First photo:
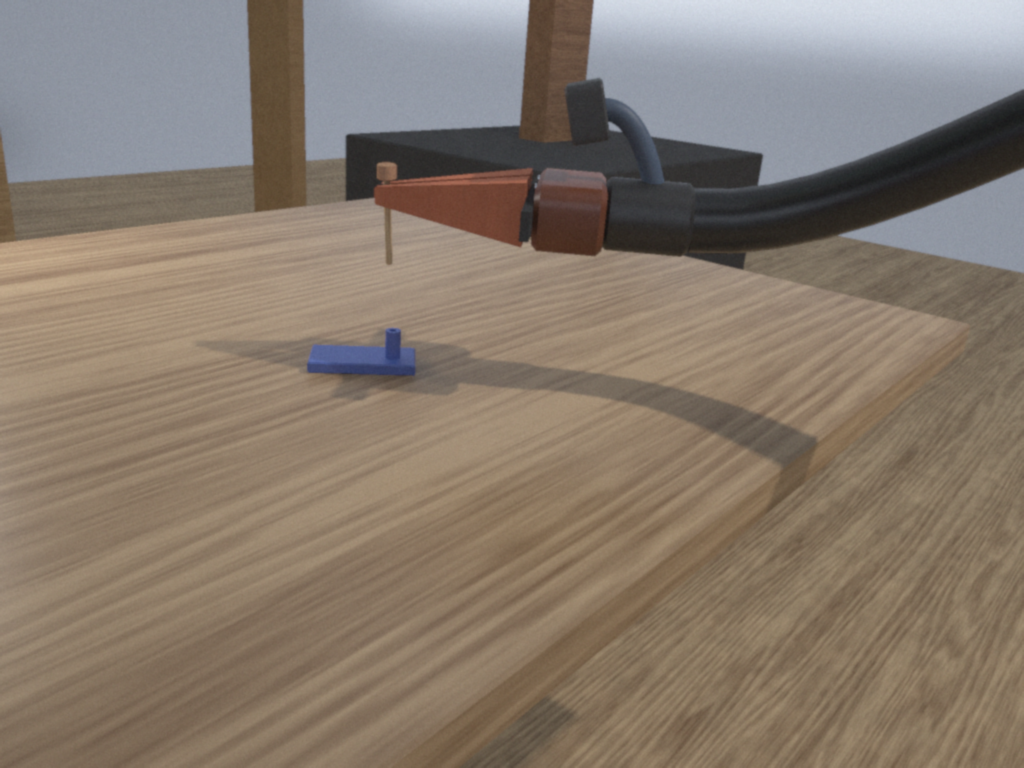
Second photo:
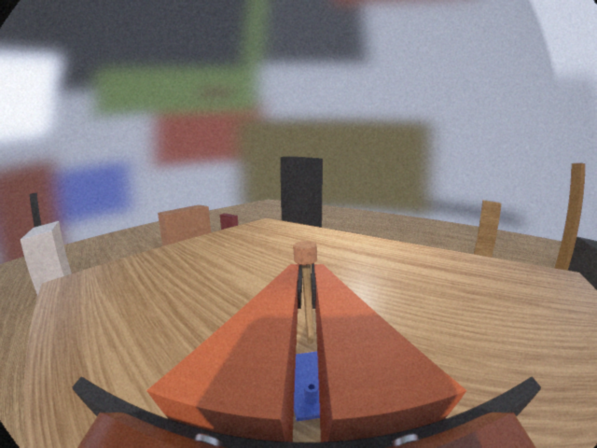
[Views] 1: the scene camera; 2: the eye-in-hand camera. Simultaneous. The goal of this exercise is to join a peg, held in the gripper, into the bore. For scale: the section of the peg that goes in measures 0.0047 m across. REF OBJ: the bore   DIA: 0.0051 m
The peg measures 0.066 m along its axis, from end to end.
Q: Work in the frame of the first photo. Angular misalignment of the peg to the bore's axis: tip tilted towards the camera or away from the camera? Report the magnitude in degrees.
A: 3 degrees away
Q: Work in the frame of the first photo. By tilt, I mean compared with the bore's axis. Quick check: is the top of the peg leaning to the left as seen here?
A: Yes.
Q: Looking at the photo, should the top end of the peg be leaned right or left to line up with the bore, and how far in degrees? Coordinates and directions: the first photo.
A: Right, 3°
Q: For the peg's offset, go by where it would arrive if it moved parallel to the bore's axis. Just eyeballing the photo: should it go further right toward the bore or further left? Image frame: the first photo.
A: It should go further right.
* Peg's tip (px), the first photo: (389, 264)
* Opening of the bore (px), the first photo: (393, 330)
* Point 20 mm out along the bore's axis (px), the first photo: (393, 302)
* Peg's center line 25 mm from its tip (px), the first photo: (388, 227)
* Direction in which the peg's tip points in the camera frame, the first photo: [-0.03, 0.91, 0.42]
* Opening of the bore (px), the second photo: (311, 386)
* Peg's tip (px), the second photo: (310, 342)
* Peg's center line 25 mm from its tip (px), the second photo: (308, 310)
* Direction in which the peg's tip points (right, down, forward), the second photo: [0.05, 0.98, 0.21]
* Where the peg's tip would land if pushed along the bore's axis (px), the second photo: (309, 383)
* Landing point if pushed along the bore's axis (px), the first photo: (387, 330)
